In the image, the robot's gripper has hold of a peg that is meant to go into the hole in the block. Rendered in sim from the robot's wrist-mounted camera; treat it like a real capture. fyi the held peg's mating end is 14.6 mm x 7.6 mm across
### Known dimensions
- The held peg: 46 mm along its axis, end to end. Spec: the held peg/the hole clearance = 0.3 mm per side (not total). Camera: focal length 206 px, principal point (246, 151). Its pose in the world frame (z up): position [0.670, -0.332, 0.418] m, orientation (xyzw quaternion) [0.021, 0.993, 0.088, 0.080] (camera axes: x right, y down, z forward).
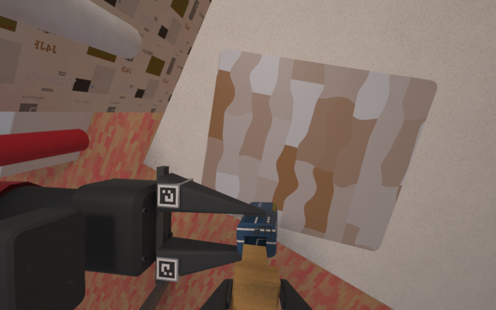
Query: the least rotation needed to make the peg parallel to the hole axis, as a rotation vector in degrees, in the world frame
[0, 8, 1]
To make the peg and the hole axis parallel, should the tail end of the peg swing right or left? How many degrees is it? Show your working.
Tip at (253, 251)
30 mm back along its center line: (254, 281)
If it were straight, that would be at (246, 281)
The difference has a component of 7.7 px right
At about 2.01 px/mm, that's 7.7 / 2.01 = 3.8 mm
Its tail end leans asin(3.8 / 30) = 7° that way, so its tip points left
=> left, 7 degrees
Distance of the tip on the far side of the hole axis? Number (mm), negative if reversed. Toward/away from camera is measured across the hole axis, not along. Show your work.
Tip at (253, 251), hole at (255, 242)
Gap along the axis ≈ 6.3 mm
Pushed straight in, it lands at (255, 246)
Its miss has a component of 3.7 px to the far side
Scale that way ≈ 1.42 px/mm
Offset = 3.7 / 1.42 = 2.6 mm
=> +2.6
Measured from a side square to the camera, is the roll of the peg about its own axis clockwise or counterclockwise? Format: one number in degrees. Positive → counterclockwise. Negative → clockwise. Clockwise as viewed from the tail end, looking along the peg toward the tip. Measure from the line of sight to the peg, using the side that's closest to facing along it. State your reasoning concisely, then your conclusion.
Across its tip, its midline runs from (242, 249) to (265, 252)
Square to the camera, that would run from (242, 251) to (265, 251)
So it's rolled about 7° clockwise
=> -7
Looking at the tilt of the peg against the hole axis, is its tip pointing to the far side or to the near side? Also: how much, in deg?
far side, 2 degrees
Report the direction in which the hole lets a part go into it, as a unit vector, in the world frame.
[0.00, 0.15, -0.99]
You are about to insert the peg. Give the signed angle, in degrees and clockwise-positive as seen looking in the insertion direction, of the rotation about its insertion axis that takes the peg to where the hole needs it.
-7°
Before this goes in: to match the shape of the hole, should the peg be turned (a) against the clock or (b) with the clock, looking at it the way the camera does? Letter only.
a
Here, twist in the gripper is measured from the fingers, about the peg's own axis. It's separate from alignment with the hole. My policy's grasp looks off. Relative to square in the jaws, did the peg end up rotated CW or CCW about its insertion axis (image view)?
CW
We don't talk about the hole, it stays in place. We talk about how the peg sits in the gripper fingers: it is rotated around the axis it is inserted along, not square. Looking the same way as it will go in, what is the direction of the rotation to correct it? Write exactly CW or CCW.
CCW
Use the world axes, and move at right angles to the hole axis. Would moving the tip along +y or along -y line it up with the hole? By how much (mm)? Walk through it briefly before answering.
Move right ≈ -0.7 mm, along [-0.96, 0.27, 0.04]
Move to the far side ≈ -2.6 mm, along [0.27, 0.95, 0.14]
y: -0.7 × 0.27 + -2.6 × 0.95 = -2.7 mm
=> -y, 2.7 mm
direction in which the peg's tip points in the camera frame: [0.03, -0.02, 1.00]
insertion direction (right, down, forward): [0.16, -0.03, 0.99]
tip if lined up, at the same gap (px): (253, 247)
